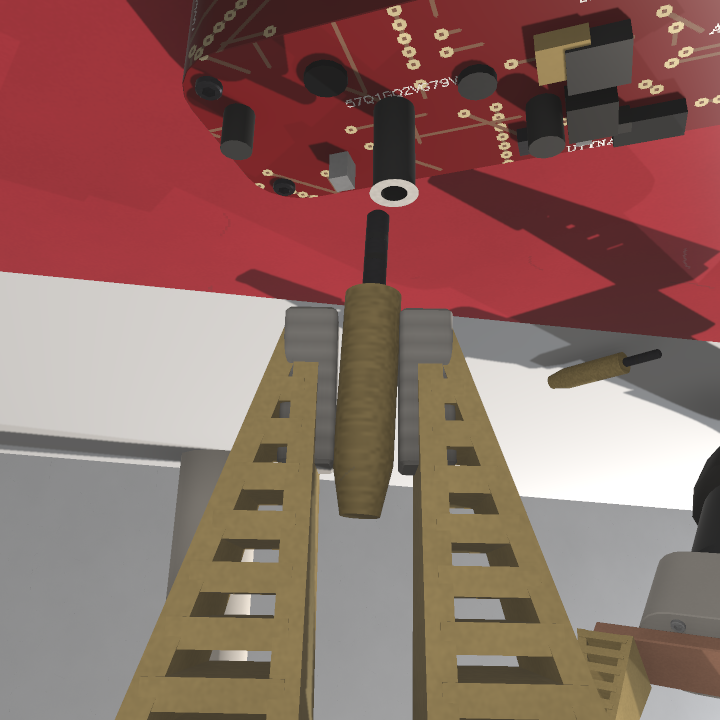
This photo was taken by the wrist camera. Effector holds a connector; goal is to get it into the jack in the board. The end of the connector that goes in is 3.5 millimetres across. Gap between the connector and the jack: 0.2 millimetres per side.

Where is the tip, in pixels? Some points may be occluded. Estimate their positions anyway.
(378, 213)
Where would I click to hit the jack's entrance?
(394, 193)
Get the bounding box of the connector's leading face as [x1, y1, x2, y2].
[370, 209, 386, 218]
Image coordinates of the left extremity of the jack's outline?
(380, 193)
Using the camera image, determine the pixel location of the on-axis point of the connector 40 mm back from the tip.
(362, 469)
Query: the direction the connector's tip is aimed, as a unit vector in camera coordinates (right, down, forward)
[0.06, -0.94, 0.34]
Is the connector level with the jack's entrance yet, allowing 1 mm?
yes
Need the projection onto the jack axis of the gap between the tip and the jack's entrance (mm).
0.2 mm
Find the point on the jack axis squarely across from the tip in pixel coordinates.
(394, 194)
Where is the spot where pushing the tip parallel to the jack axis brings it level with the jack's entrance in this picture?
(378, 212)
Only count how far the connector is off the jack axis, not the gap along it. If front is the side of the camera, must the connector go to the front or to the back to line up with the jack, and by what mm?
To the front, 5.3 mm.
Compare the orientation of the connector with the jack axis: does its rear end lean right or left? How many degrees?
left, 3°
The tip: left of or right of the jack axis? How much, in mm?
left, 2.4 mm
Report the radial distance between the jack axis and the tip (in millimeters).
5.8 mm
